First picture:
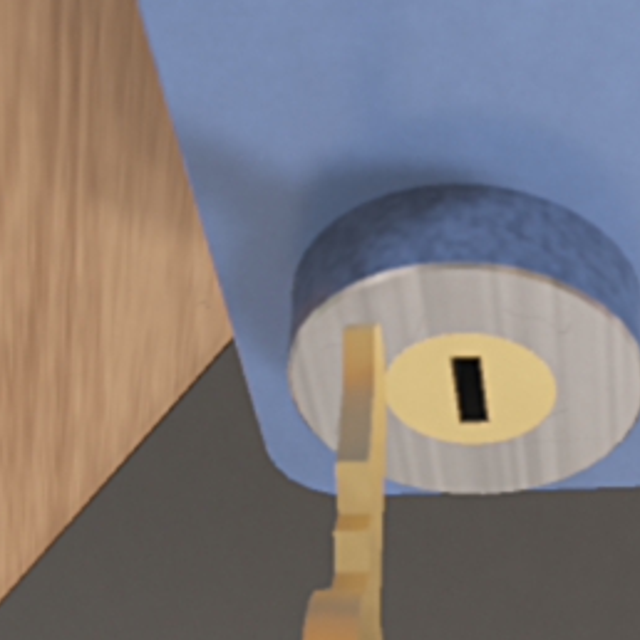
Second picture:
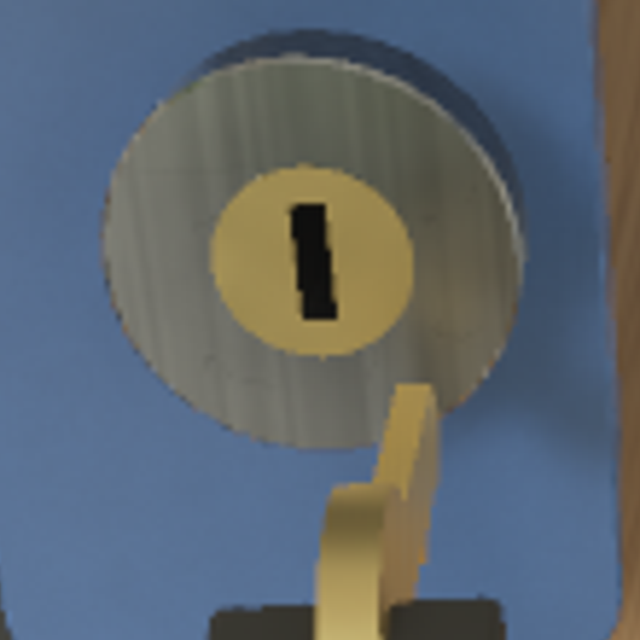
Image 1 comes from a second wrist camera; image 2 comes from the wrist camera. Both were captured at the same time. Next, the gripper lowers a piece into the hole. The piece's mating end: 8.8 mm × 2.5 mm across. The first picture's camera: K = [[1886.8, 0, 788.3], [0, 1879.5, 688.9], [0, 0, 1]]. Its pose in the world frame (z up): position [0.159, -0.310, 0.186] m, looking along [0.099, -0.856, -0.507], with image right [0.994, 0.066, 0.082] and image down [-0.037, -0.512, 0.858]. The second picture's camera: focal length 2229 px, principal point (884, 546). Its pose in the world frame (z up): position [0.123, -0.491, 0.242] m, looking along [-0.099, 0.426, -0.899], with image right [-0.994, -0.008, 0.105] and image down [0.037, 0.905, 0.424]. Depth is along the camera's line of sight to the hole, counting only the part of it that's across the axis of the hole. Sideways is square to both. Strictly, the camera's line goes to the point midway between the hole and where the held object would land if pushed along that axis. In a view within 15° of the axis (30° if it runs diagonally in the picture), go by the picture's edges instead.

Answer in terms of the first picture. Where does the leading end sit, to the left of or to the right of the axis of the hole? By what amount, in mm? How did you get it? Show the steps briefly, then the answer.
Leading end at (365, 334), hole at (470, 390)
Gap along the axis ≈ 3.7 mm
Pushed straight in, it lands at (366, 299)
Its miss has a component of 105.1 px to the left
Scale that way ≈ 12.11 px/mm
Offset = 105.1 / 12.11 = 8.7 mm
=> 8.7 mm left
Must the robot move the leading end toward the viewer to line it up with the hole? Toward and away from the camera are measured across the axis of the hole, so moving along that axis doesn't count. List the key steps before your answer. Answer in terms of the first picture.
The first picture: leading end at (365, 334), hole at (470, 390)
The second picture: leading end at (422, 423), hole at (313, 263)
Let g be the gap along the axis, d the offset away from the first picture's camera, and s the offset to the right in the first picture
s ≈ -8.7 mm
In the first picture it looks -4.2 mm out along the axis: 0.77 g + 0.64 d + 0.02 s = -4.2
In the second picture it looks 8.1 mm out along the axis: 0.33 g - 0.89 d + 0.31 s = 8.1
Solving: g = 3.7 mm, d = -10.8 mm
=> no
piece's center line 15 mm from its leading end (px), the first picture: (359, 483)
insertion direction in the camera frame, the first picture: [-0.08, -0.86, 0.51]
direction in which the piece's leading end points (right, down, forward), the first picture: [-0.08, -0.86, 0.51]
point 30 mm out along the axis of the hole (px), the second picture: (253, 411)
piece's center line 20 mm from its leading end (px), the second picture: (398, 533)
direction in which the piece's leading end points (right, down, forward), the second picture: [-0.11, -0.42, 0.90]
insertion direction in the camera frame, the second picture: [-0.11, -0.42, 0.90]
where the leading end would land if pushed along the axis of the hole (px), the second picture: (426, 405)
